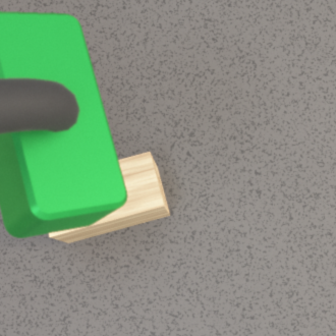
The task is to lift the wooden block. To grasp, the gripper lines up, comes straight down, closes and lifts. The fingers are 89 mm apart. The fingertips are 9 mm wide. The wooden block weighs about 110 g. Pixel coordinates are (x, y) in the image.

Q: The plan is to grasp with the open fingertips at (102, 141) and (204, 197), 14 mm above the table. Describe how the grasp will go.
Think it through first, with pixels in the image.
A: Way in: clear.
The fingers overlap it by 47 mm from their tips.
They meet a corner or a slope.
That's too steep for friction to hold.
Answer: It slips out as the fingers close.
